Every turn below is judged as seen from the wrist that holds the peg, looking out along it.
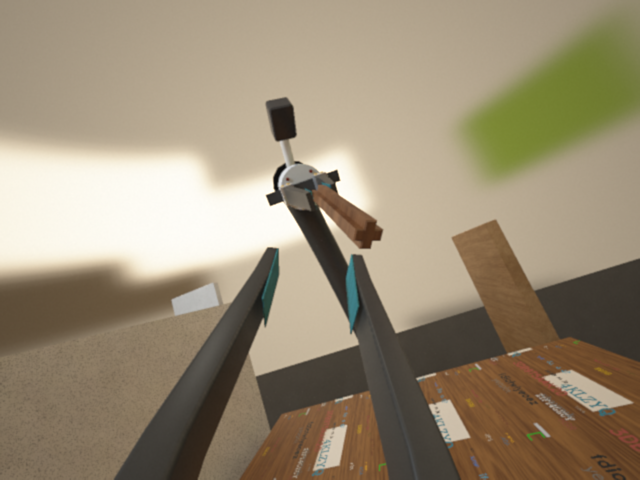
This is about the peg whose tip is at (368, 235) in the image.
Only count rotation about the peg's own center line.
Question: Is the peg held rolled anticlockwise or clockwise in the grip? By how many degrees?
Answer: 24° anticlockwise
